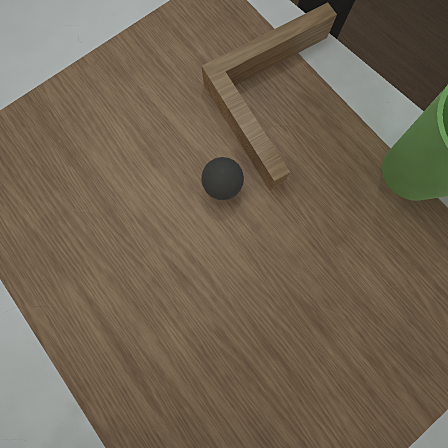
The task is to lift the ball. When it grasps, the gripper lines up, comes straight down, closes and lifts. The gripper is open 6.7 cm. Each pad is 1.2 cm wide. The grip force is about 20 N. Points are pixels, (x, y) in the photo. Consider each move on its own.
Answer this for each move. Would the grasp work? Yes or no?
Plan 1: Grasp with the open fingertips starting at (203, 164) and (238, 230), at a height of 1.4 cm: Yes
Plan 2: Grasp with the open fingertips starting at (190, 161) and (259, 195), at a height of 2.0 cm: Yes
